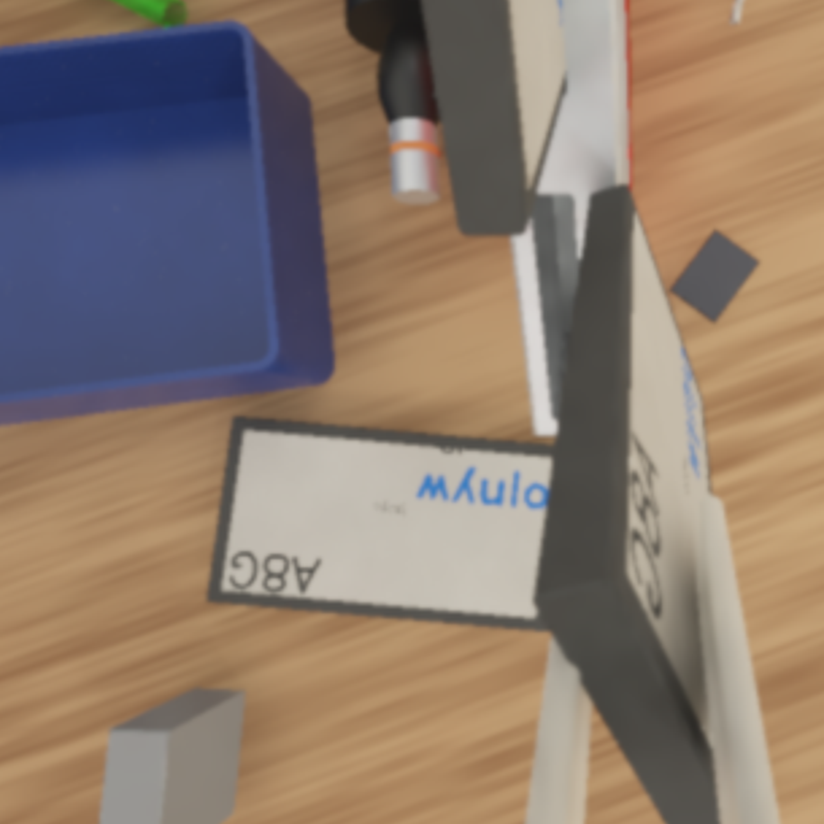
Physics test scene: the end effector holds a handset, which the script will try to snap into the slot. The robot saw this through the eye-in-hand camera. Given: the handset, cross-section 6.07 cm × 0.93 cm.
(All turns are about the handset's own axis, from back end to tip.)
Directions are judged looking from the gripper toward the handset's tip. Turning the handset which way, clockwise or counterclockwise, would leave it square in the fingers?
Clockwise
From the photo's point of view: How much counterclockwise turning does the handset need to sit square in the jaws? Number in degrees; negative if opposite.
-17
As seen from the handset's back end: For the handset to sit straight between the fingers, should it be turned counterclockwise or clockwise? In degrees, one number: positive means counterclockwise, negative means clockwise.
-17
